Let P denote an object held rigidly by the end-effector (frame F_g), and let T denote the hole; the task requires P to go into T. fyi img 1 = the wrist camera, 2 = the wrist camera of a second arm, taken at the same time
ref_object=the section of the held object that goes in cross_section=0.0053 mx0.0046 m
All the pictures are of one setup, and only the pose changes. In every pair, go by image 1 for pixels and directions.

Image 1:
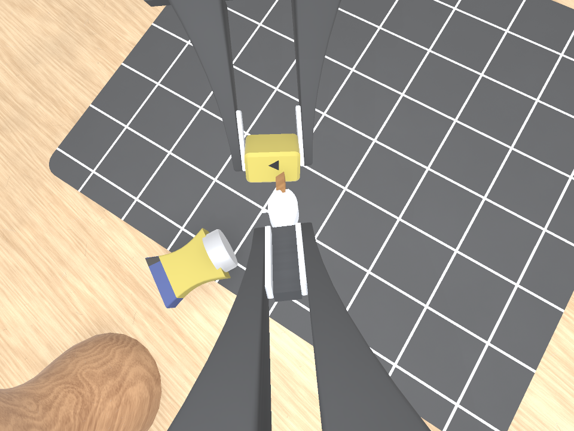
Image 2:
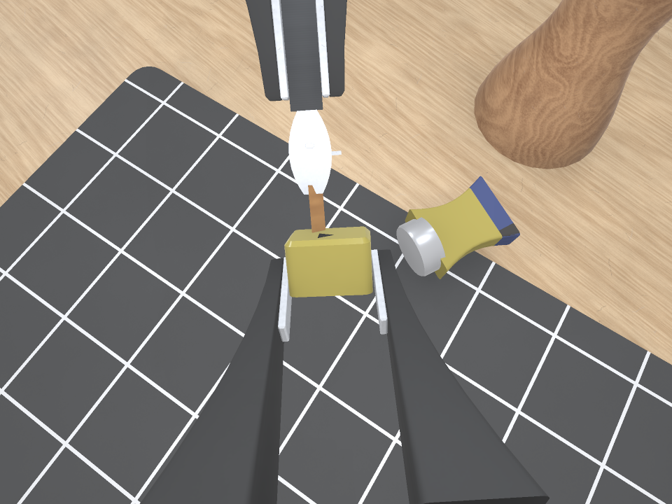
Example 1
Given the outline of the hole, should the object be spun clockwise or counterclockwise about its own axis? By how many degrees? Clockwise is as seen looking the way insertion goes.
7° clockwise
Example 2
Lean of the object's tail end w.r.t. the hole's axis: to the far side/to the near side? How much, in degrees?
0°
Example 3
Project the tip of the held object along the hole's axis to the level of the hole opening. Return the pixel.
(281, 175)
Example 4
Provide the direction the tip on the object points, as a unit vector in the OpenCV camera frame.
[-0.04, -0.67, 0.74]

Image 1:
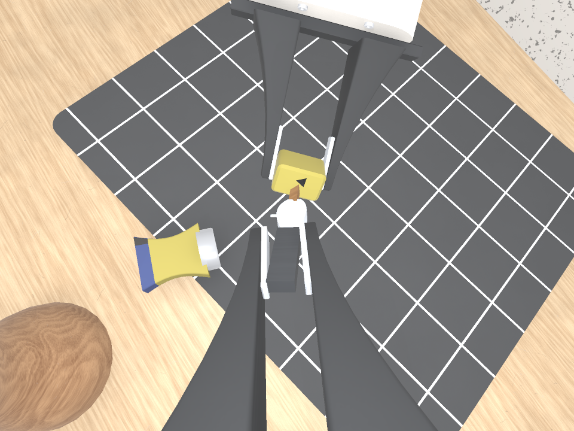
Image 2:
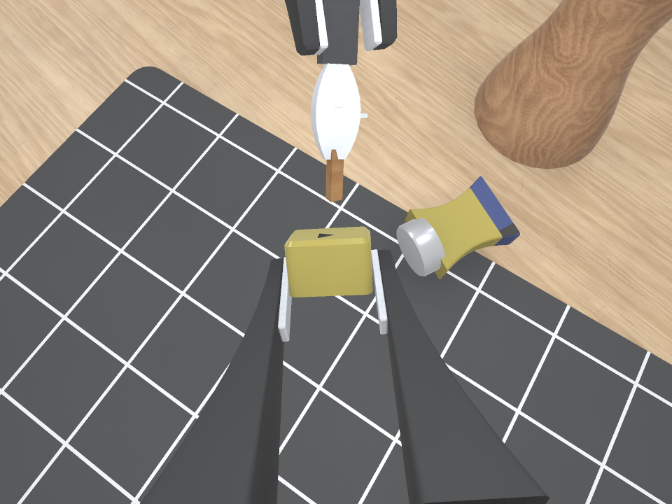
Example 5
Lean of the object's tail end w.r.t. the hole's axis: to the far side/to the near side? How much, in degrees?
6° to the near side
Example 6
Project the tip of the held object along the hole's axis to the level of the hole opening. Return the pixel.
(296, 177)
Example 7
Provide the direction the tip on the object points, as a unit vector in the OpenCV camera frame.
[0.10, -0.53, 0.84]
